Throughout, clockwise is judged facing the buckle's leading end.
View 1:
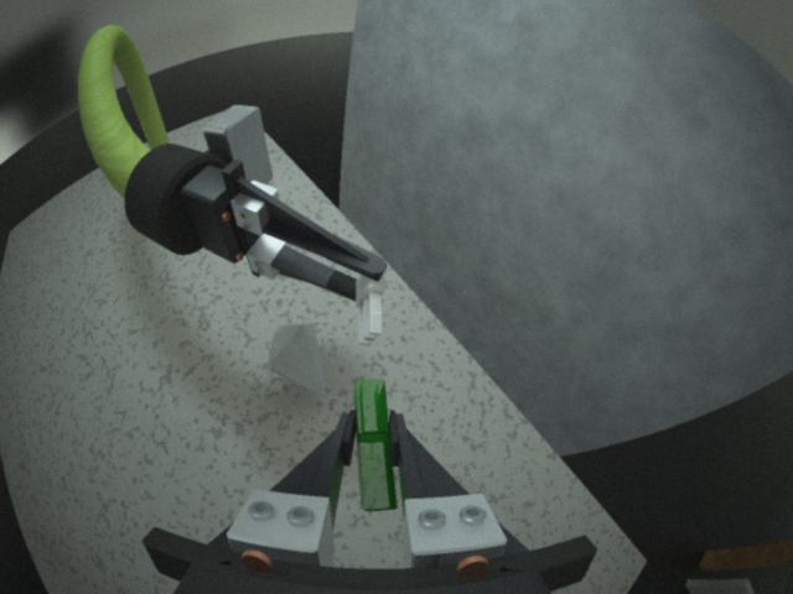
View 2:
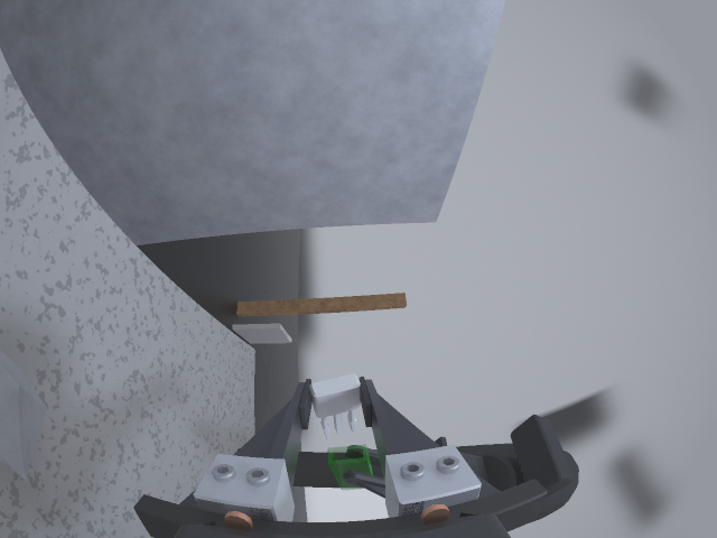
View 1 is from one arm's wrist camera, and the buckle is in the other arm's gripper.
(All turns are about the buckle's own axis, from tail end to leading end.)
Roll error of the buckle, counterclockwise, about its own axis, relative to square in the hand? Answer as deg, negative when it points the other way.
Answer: -14.9

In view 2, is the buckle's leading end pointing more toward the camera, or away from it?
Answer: away
